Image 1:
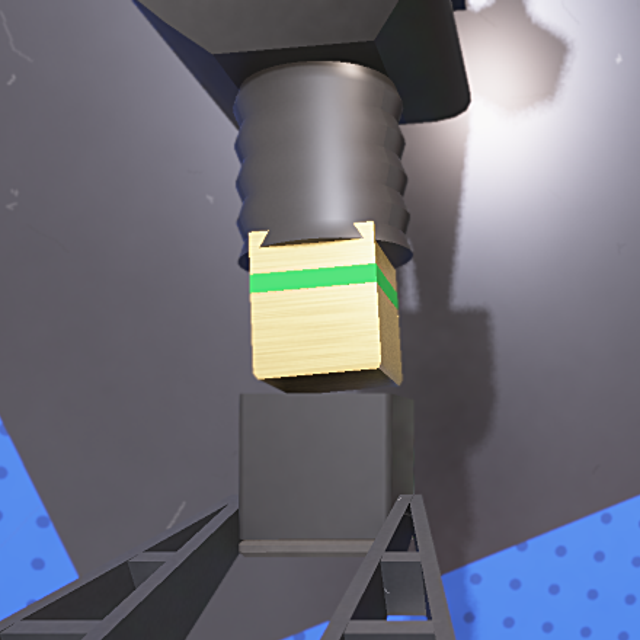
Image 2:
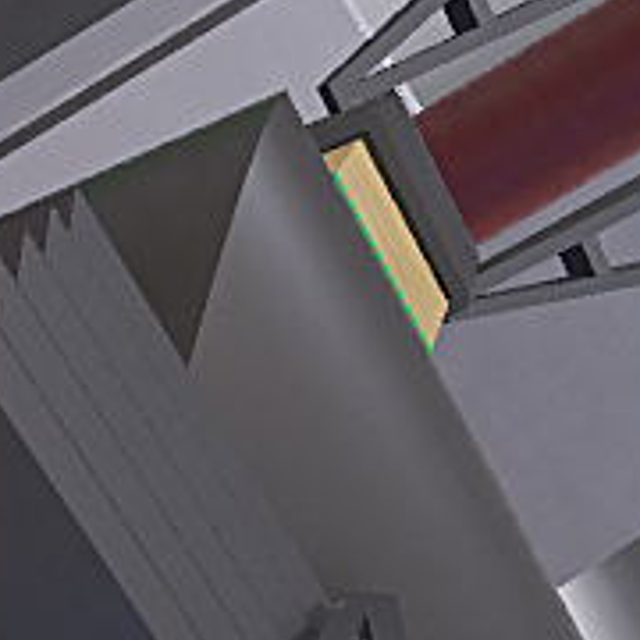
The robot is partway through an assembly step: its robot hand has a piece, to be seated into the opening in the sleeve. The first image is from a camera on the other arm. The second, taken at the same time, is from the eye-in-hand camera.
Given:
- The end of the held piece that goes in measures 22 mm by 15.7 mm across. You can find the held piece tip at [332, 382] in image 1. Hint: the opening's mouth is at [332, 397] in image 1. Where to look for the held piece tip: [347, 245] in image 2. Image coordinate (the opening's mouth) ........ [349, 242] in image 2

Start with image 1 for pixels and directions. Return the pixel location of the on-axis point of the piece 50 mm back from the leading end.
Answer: [320, 130]
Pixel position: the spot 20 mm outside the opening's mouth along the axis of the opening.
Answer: [332, 288]
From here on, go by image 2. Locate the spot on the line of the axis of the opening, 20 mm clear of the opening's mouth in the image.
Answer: [328, 276]
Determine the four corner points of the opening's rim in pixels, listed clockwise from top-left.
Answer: [244, 184], [367, 128], [452, 297], [332, 351]
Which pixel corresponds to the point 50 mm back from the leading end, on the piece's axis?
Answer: [244, 418]
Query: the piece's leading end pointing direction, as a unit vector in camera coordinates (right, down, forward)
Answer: [-0.02, -0.41, 0.91]
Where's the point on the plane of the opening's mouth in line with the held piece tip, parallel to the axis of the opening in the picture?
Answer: [349, 241]
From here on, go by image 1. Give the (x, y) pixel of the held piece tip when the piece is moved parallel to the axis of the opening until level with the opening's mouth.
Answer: [332, 397]
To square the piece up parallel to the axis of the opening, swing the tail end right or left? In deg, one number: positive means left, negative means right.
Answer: -3
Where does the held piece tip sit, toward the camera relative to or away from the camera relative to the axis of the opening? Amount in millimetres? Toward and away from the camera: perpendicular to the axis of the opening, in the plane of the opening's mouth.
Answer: 0.0 mm
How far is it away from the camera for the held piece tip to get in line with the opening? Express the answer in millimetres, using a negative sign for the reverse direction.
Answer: 0.0
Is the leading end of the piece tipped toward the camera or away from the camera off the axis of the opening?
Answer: toward
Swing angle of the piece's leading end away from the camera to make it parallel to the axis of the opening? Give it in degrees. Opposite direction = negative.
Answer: 9
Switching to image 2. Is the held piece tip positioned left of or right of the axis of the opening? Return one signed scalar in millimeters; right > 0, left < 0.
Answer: 0.0
